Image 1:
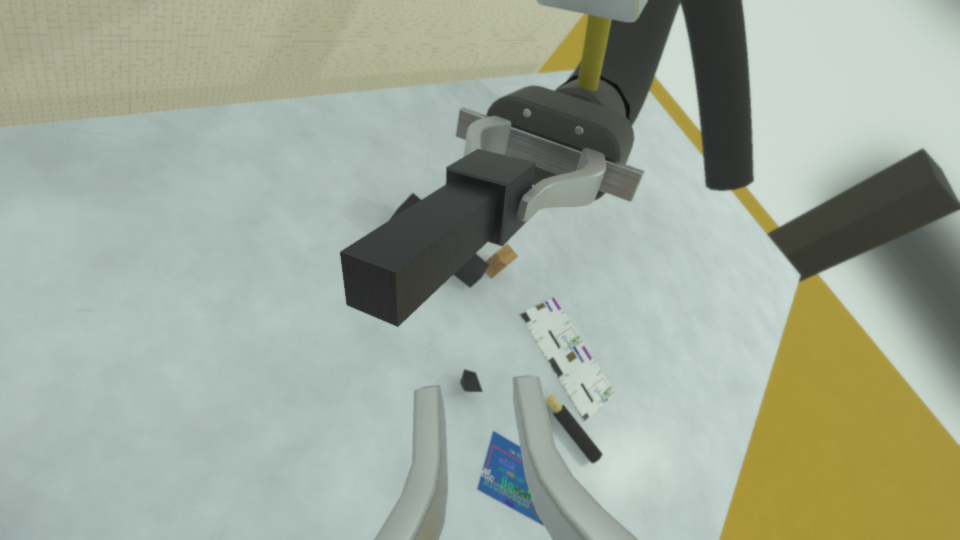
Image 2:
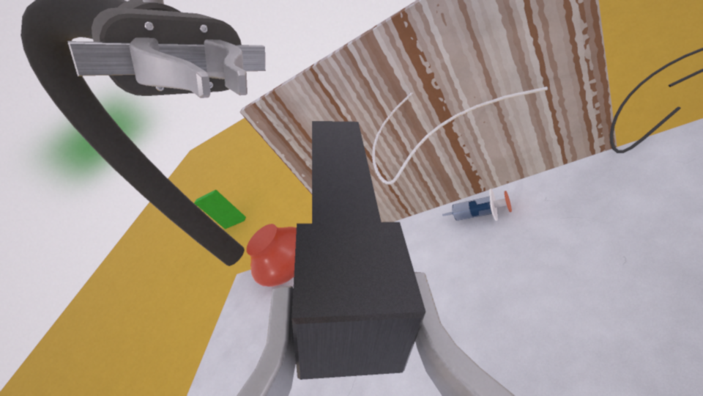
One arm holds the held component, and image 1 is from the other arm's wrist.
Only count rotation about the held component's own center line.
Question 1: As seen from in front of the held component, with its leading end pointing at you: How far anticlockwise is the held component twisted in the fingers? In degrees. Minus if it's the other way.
7
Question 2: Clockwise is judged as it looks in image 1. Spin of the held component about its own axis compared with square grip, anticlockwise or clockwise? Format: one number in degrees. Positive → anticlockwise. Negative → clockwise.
7
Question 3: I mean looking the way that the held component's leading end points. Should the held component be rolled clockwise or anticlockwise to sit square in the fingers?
anticlockwise
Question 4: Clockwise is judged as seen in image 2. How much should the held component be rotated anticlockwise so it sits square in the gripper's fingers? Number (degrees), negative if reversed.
7
